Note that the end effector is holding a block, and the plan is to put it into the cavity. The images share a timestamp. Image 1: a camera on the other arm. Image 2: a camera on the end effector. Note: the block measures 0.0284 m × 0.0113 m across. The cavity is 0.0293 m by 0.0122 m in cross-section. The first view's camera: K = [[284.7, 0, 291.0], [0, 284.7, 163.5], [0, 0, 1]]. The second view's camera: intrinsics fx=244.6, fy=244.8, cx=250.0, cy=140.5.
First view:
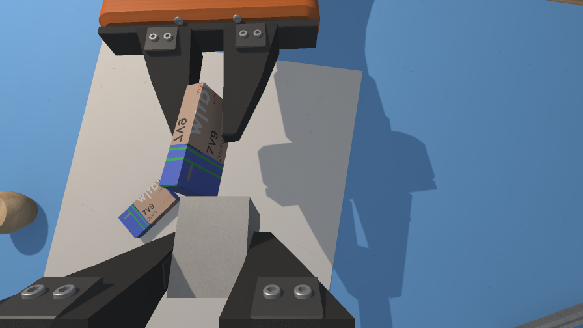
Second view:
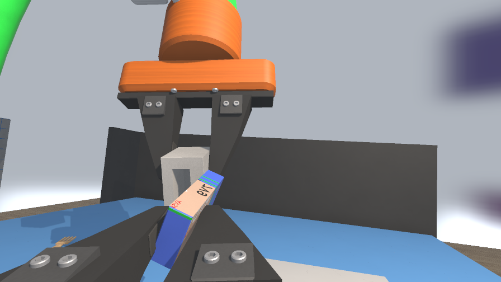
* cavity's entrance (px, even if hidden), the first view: (228, 207)
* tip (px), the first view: (189, 194)
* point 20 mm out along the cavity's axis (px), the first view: (231, 169)
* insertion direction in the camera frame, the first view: [0.00, 0.94, -0.35]
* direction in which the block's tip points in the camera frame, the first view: [-0.11, 0.93, -0.35]
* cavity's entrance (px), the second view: (182, 189)
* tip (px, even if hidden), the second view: (208, 191)
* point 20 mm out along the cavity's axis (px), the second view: (172, 201)
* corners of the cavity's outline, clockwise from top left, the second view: (172, 168), (189, 168), (192, 209), (174, 209)
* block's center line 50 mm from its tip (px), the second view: (176, 231)
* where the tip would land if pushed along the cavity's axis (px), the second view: (210, 188)
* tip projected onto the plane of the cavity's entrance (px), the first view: (187, 207)
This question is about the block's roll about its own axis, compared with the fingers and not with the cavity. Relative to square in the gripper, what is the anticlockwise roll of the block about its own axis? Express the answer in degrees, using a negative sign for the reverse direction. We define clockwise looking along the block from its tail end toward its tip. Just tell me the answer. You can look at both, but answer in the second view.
-23.9
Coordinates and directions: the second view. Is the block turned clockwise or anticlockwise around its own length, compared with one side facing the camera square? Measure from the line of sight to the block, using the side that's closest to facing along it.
anticlockwise
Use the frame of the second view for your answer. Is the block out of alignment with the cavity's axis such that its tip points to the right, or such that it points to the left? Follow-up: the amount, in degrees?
right, 6.2°
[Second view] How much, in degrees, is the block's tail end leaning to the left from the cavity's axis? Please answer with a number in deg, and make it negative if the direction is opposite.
6.2
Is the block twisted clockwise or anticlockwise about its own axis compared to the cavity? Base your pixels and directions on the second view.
clockwise
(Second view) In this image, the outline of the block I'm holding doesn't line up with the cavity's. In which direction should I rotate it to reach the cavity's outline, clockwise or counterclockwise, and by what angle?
Counterclockwise, 23.9°.
